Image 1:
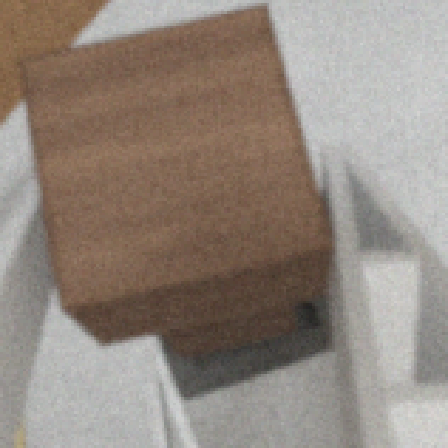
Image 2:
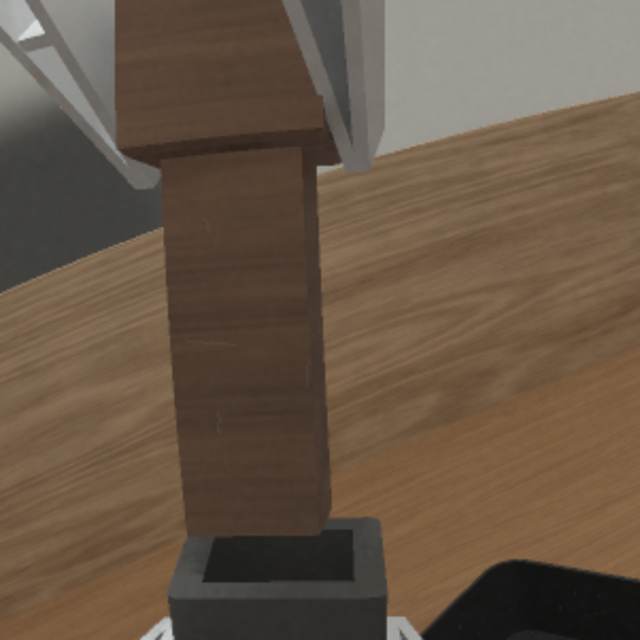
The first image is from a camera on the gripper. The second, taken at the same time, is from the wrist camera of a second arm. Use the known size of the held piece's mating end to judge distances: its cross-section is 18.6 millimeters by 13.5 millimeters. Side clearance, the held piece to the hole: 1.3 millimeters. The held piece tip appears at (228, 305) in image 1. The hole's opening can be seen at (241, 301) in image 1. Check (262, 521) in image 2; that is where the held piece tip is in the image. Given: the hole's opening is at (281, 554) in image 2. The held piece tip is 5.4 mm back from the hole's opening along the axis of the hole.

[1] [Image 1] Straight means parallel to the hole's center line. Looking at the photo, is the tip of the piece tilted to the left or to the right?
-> To the right.

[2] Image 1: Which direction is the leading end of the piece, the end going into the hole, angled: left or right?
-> right

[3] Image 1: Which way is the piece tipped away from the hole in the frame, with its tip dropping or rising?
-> dropping

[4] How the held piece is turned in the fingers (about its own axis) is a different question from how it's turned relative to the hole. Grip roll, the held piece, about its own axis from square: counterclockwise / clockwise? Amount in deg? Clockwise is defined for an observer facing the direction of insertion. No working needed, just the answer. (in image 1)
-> 13° counterclockwise

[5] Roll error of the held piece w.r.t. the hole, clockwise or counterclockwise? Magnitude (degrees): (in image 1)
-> 6° clockwise

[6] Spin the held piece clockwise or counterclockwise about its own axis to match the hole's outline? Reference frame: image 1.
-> counterclockwise
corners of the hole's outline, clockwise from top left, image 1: (163, 276), (285, 234), (320, 325), (196, 369)
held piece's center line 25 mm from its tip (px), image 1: (213, 268)
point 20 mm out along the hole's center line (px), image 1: (245, 292)
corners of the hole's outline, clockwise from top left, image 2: (216, 530), (352, 529), (354, 581), (201, 582)
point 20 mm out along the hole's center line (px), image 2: (275, 424)
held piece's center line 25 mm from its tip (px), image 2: (250, 346)
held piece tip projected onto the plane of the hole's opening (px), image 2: (264, 554)
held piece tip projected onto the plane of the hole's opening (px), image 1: (227, 307)

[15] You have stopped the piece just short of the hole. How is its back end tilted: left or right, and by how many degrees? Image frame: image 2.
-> Left, 2°

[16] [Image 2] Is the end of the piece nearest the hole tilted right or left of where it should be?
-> right

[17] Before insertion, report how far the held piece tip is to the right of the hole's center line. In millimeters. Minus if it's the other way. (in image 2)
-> -2.5

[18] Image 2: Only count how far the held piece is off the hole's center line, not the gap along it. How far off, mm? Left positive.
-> 2.5 mm
